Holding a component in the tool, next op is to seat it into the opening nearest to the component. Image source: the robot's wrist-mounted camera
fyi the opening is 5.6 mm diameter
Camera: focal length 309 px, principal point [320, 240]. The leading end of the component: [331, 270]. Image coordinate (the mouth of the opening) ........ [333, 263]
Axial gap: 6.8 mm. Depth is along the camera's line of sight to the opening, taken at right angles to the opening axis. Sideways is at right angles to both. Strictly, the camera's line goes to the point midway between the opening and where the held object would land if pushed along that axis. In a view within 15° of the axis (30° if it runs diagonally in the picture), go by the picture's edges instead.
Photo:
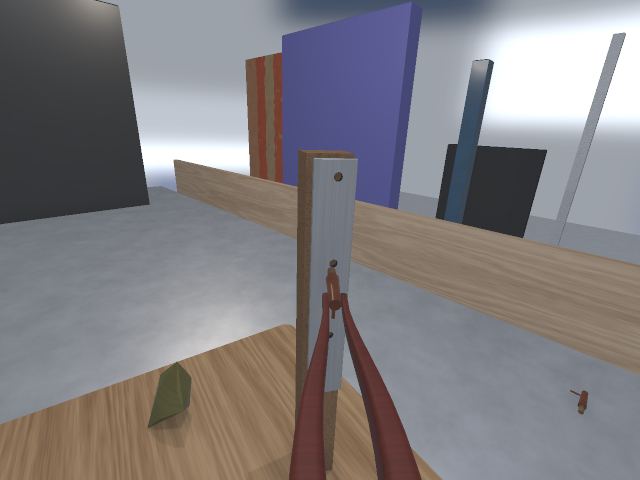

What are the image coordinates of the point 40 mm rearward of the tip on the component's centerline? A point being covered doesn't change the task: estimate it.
[334, 303]

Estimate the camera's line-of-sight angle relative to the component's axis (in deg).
26°

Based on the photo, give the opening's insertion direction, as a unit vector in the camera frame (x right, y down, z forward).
[-0.26, -0.34, 0.90]

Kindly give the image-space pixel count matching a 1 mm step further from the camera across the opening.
1.3

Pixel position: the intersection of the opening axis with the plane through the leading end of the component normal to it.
[336, 267]

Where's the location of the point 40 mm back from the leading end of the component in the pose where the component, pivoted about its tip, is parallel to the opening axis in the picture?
[352, 302]

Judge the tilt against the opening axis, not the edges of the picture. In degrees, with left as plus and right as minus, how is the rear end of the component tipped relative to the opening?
+12°

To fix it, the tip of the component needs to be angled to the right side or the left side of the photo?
It needs to be angled to the left side.

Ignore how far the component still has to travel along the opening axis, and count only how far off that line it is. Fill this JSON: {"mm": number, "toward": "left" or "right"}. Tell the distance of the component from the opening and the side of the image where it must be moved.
{"mm": 3.8, "toward": "right"}
